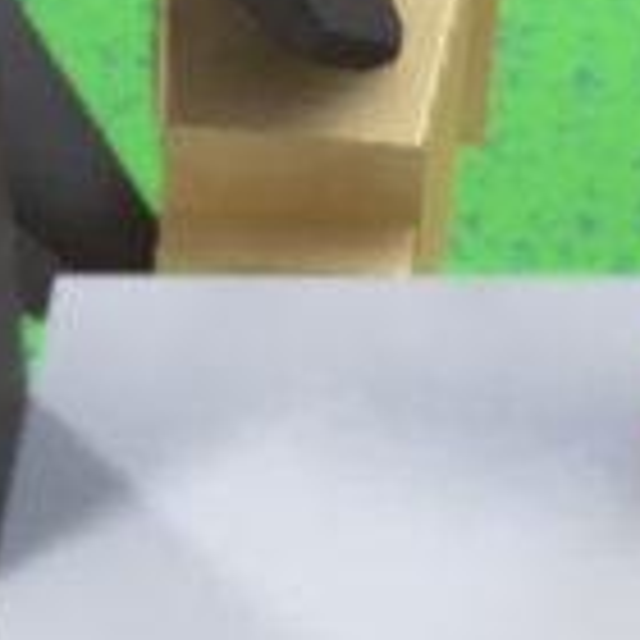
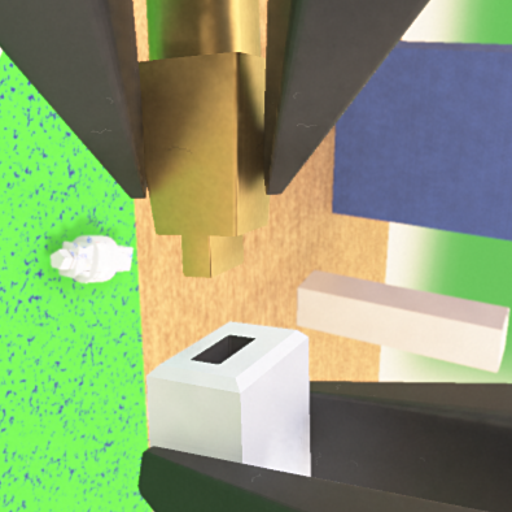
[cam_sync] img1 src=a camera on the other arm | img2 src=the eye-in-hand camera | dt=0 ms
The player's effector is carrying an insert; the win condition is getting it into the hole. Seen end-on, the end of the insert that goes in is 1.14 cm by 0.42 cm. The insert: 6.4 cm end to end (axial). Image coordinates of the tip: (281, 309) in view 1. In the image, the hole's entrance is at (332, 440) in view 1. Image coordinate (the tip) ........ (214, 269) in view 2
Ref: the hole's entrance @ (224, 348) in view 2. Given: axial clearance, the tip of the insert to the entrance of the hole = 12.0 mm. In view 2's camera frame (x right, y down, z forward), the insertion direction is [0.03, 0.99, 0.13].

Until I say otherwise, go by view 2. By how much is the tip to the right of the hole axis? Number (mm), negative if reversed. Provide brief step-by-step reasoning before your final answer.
Tip at (214, 269), hole at (224, 348)
Gap along the axis ≈ 12.0 mm
Pushed straight in, it lands at (217, 353)
Its miss has a component of 6.9 px to the left
Scale that way ≈ 7.1 px/mm
Offset = 6.9 / 7.1 = 1.0 mm
So: -1.0
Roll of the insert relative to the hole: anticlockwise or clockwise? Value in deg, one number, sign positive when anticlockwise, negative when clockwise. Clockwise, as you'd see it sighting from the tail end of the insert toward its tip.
4
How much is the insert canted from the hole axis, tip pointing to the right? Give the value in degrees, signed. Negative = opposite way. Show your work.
Tip at (214, 269)
30 mm back along its center line: (205, 47)
If it were straight, that would be at (207, 46)
The difference has a component of 1.8 px to the left
At about 7.53 px/mm, that's 1.8 / 7.53 = 0.2 mm
Its tail end leans asin(0.2 / 30) = 0° that way
So: 0
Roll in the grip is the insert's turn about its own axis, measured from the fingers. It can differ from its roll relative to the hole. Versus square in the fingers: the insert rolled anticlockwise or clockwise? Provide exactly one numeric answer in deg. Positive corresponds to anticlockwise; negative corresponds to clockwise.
-25
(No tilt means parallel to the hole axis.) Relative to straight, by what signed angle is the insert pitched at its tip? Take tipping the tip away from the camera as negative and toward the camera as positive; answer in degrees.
+2°
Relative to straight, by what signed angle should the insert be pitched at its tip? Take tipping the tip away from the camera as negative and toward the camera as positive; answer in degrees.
-2°
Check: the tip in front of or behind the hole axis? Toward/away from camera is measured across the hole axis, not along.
In front
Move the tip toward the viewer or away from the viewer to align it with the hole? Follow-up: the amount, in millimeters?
2.1 mm away
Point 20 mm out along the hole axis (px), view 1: (334, 238)
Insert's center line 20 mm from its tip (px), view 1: (303, 149)
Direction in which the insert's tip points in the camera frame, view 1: [-0.01, 0.60, -0.80]
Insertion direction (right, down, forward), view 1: [0.02, 0.63, -0.78]
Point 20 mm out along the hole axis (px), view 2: (219, 209)
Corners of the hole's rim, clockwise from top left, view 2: (189, 360), (229, 334), (256, 338), (219, 364)
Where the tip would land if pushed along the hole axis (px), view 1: (275, 437)
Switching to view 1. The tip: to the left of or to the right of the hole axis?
Left
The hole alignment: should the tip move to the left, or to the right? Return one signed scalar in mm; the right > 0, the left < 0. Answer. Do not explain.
2.3
